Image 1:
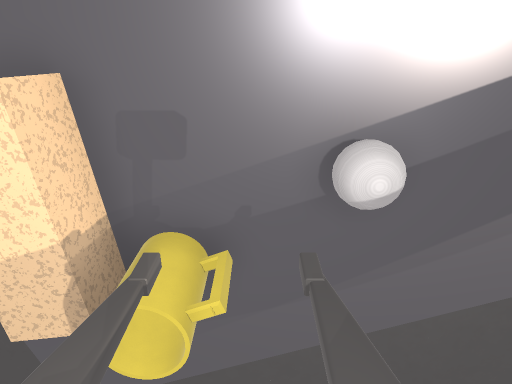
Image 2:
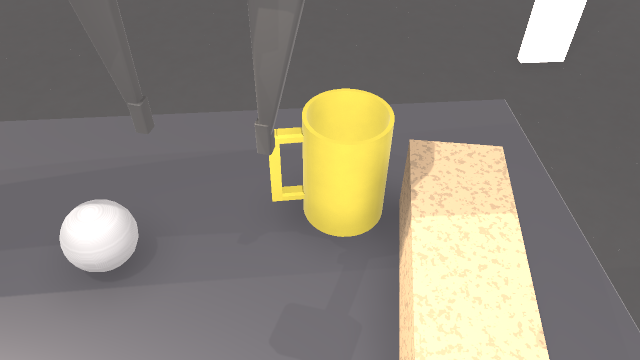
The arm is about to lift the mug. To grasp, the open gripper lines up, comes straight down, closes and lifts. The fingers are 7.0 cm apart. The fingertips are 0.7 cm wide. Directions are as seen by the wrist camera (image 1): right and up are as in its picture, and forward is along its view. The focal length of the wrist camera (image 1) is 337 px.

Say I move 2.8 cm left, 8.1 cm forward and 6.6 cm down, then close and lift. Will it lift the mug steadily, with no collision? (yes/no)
yes

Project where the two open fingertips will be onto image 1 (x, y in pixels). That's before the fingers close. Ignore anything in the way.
(153, 326) and (247, 326)
